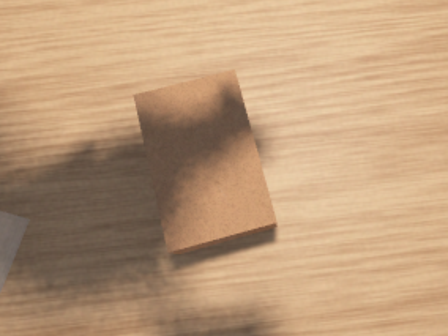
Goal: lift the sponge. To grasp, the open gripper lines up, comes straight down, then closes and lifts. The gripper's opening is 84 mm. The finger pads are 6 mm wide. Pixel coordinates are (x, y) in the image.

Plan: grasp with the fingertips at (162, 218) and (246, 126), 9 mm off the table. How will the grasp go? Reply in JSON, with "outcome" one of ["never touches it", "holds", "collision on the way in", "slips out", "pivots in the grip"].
{"outcome": "collision on the way in"}
